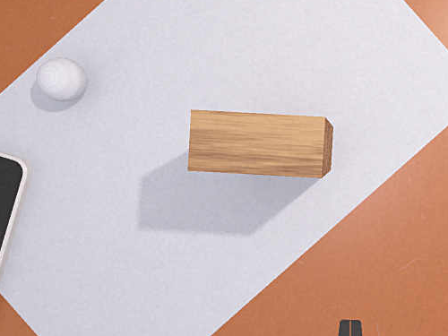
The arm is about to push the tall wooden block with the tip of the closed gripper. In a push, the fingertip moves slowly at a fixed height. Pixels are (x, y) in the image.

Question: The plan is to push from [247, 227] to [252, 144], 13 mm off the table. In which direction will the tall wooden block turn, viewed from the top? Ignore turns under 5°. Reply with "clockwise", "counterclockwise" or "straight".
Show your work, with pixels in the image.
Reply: In the image, it goes mostly up.
The center of mass is at [272, 145]. Projected to the push's height, it's at [281, 145].
The push's line passes left of the center of mass.
Pushing up, left of the center of mass, turns it clockwise.
Answer: clockwise
